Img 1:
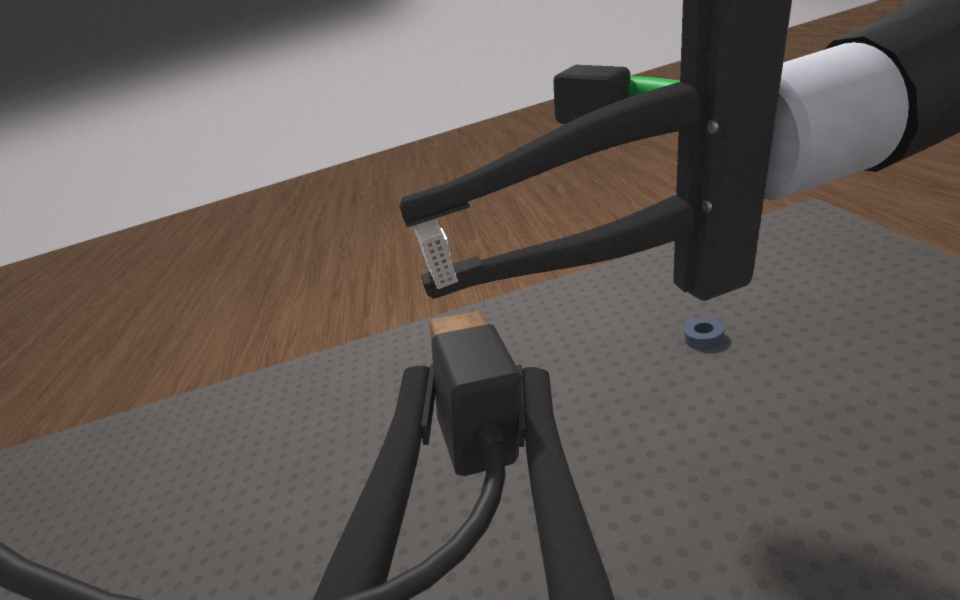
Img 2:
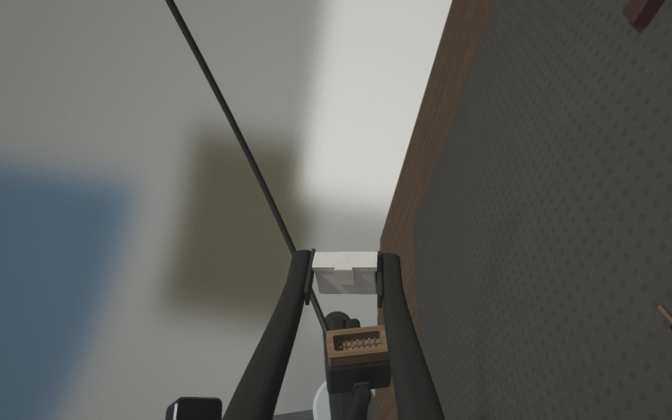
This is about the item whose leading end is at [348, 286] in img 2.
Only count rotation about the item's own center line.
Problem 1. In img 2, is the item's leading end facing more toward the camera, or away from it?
Away
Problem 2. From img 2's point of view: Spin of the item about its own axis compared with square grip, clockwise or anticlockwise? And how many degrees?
3° clockwise
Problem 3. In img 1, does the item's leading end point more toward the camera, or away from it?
Toward
